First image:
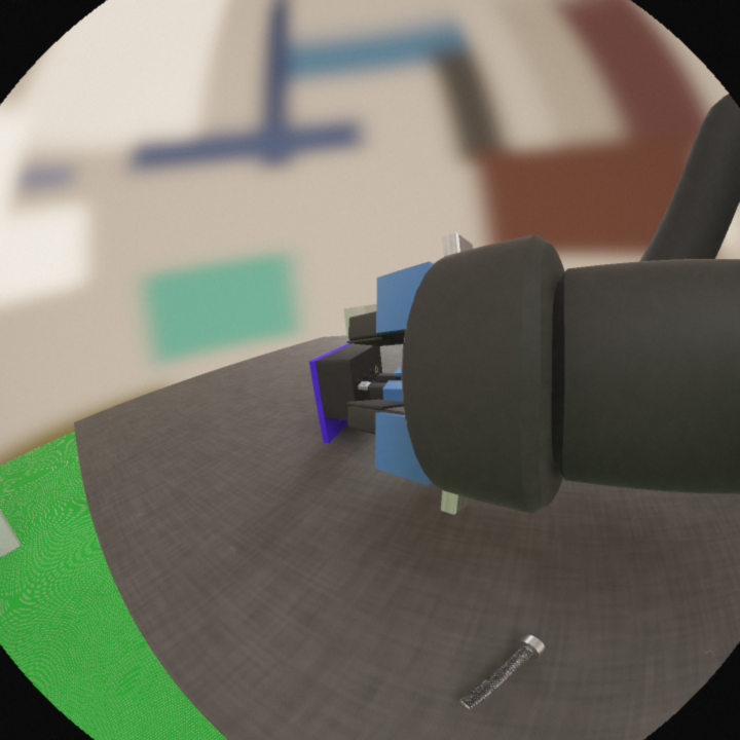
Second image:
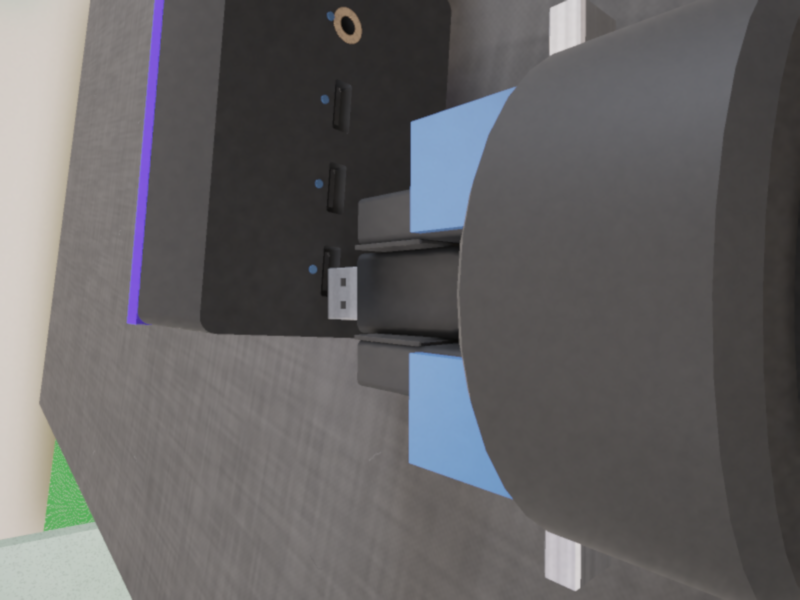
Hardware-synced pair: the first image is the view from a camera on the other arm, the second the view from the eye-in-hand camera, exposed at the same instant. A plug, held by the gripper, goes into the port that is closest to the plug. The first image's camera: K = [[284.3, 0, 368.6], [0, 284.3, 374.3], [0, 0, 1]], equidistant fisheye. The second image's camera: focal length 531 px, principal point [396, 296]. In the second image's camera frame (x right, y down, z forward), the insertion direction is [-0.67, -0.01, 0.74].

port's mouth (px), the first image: [358, 384]
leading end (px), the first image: [360, 385]
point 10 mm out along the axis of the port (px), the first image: [367, 384]
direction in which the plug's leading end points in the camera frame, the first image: [-0.95, -0.05, 0.32]
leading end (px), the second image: [335, 293]
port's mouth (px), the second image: [330, 271]
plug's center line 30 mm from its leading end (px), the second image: [429, 292]
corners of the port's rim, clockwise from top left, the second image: [324, 245], [340, 247], [337, 297], [320, 296]
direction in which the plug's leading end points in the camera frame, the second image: [-0.72, 0.00, 0.69]
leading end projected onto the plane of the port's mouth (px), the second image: [326, 293]
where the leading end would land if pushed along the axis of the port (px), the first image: [356, 385]
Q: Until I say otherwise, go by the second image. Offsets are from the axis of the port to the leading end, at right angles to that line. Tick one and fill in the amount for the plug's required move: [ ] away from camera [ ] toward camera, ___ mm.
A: Away from camera, 2 mm
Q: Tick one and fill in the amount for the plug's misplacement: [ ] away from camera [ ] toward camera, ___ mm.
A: Toward camera, 2 mm
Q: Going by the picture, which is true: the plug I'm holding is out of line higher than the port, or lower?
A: lower
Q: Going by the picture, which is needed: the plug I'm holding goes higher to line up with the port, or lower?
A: higher
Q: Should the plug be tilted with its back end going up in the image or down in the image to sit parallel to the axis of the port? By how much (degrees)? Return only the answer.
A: down, 1 deg
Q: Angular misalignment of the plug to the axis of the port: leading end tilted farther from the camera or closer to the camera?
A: closer
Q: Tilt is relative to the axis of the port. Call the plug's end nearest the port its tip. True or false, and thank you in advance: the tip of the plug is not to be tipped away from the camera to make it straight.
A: False
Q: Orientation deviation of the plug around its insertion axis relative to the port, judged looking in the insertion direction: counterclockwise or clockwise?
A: counterclockwise
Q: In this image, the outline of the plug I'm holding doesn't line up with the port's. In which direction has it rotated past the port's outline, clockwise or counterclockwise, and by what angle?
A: Counterclockwise, 4°.
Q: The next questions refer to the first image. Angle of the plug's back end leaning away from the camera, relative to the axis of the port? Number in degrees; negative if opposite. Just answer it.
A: 2
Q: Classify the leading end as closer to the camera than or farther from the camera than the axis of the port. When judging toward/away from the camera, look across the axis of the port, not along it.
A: closer
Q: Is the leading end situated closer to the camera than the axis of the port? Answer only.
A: yes
